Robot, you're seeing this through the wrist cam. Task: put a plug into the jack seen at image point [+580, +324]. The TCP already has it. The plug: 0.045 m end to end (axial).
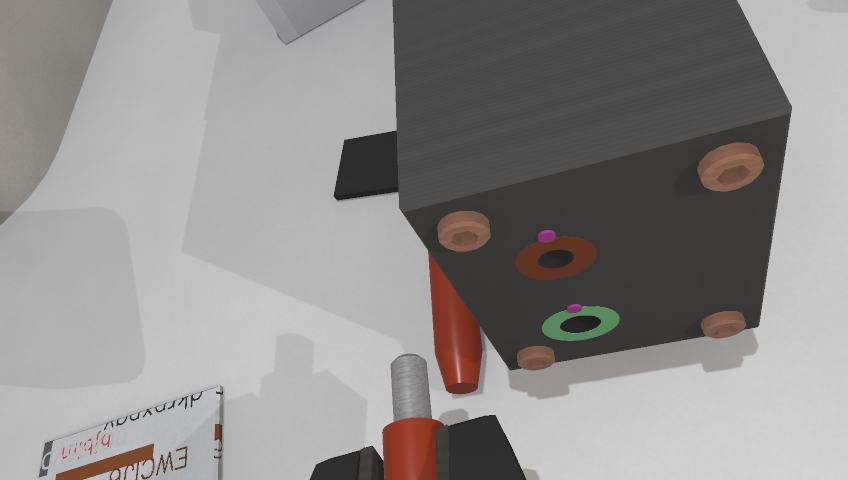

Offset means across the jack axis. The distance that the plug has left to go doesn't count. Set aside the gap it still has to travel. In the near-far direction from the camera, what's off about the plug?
It's too far from the camera.
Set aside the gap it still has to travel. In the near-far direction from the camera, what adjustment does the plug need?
Move it nearer the camera.
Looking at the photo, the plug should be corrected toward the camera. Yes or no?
Yes
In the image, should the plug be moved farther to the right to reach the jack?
Yes
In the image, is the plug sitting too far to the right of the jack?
No
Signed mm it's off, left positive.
25.8 mm
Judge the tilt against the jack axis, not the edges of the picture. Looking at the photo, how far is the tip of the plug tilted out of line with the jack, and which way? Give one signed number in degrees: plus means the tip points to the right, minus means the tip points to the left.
-2.5°
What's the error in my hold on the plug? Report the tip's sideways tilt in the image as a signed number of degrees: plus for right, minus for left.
-2.5°
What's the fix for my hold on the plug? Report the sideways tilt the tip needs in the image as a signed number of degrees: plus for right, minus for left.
2.5°
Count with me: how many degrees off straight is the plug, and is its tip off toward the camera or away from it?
3.3 degrees, away from the camera.
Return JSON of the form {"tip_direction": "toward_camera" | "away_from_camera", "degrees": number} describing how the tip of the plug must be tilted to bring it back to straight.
{"tip_direction": "toward_camera", "degrees": 3.3}
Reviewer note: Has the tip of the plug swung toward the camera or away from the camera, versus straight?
The tip has swung 3.3° away from the camera.
